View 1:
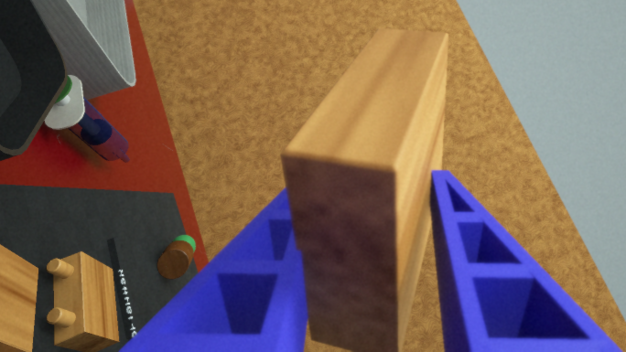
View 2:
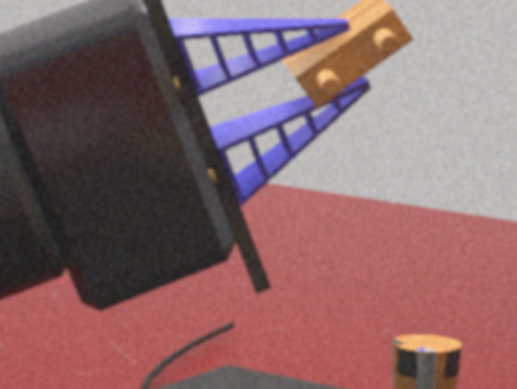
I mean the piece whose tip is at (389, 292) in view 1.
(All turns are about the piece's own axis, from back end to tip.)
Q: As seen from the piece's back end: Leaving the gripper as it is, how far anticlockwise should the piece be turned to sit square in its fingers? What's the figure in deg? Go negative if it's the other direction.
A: 15

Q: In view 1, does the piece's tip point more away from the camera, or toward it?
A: away

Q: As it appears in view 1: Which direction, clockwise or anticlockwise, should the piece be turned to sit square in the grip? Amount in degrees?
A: anticlockwise, 15°
